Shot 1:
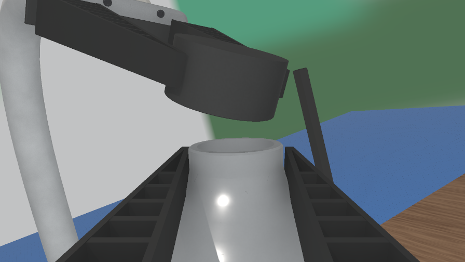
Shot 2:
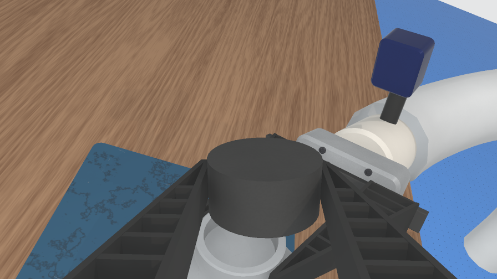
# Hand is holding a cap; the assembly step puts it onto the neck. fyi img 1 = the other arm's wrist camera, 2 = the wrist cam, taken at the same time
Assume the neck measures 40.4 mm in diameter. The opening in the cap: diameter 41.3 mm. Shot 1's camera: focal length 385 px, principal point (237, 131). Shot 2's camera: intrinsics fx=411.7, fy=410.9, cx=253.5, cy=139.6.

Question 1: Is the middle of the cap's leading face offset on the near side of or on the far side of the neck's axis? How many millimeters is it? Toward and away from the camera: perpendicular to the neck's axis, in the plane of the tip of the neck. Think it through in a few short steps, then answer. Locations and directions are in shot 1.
Shot 1: leading end at (219, 103), neck at (235, 144)
Shot 2: leading end at (263, 207), neck at (241, 236)
Let g be the gap along the axis, d the offset away from shot 1's camera, and s the offset to the right in shot 1
s ≈ -5.9 mm
In shot 1 it looks 17.2 mm out along the axis: 0.99 g + 0.17 d = 17.2
In shot 2 it looks 12.8 mm out along the axis: 0.66 g - 0.65 d + 0.37 s = 12.8
Solving: g = 18.2 mm, d = -4.6 mm
Answer: 4.6 mm to the near side

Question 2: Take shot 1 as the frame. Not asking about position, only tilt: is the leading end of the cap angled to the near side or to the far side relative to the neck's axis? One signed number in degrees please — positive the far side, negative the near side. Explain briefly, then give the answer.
If it were straight, the cap would be seen about 87° from end-on
It's seen about 77° from end-on
Its rear end leans 87 - 77 = 10° to the near side, so its leading end points to the far side
Answer: 10

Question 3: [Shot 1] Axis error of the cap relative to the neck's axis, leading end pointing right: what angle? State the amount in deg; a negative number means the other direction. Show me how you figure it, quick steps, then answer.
Leading end at (219, 103)
20 mm back along its center line: (230, 54)
If it were straight, that would be at (217, 53)
The difference has a component of 12.9 px right
At about 2.51 px/mm, that's 12.9 / 2.51 = 5.1 mm
Its rear end leans asin(5.1 / 20) = 15° that way, so its leading end points left
Answer: -15
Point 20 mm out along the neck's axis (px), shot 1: (233, 97)
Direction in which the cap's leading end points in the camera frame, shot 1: [-0.23, 0.93, 0.28]
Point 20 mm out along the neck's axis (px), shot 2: (246, 203)
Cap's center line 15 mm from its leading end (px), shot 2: (264, 174)
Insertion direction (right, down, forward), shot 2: [-0.13, 0.80, 0.58]
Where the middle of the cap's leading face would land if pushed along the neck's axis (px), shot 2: (258, 237)
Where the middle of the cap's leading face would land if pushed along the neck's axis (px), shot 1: (221, 146)
